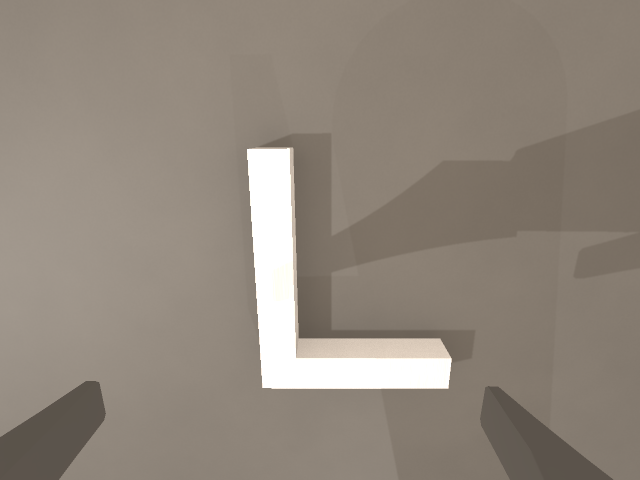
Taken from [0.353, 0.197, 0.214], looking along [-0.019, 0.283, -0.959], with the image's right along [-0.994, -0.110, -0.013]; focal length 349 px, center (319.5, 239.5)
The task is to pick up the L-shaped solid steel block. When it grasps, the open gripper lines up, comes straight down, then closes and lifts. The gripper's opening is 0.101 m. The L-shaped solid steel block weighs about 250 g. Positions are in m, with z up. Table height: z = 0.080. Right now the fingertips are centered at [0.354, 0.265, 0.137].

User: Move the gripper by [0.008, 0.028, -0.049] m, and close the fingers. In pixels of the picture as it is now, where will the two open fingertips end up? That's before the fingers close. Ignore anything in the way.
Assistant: [159, 366] and [398, 369]

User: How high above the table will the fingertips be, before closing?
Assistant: 0.008 m

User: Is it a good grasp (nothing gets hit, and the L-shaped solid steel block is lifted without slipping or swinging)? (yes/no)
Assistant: no
